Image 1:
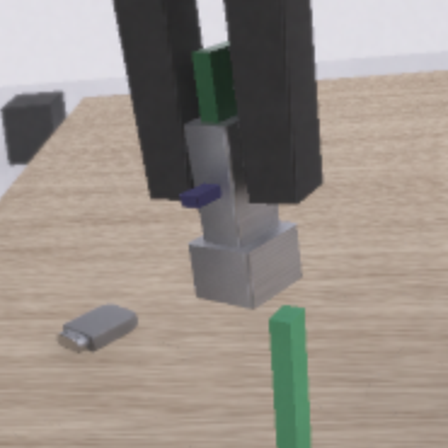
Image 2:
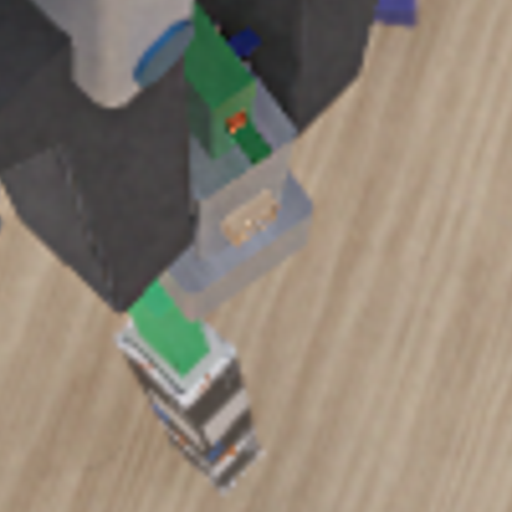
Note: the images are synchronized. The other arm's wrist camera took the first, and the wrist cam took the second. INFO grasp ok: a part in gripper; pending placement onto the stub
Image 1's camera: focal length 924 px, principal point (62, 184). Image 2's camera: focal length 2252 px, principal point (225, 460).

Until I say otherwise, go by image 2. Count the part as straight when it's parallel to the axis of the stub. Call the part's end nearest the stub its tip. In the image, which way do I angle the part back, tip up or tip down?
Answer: Tip up
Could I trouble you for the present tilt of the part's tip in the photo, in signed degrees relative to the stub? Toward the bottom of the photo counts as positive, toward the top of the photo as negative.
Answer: +3°
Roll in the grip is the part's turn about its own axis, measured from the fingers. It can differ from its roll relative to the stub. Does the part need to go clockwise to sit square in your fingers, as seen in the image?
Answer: No
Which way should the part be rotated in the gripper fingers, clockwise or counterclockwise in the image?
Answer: Counterclockwise
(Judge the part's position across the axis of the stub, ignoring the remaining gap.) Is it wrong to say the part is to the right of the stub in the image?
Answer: No
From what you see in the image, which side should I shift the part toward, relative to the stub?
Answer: The left
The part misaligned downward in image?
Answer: No
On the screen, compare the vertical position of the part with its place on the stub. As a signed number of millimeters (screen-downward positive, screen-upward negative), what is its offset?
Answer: -5.2 mm
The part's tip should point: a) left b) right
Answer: b
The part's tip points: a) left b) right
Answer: a
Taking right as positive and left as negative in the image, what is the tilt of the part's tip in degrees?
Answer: -2°
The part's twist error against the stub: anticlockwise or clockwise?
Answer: The twist error is clockwise.
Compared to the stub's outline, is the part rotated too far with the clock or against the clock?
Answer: with
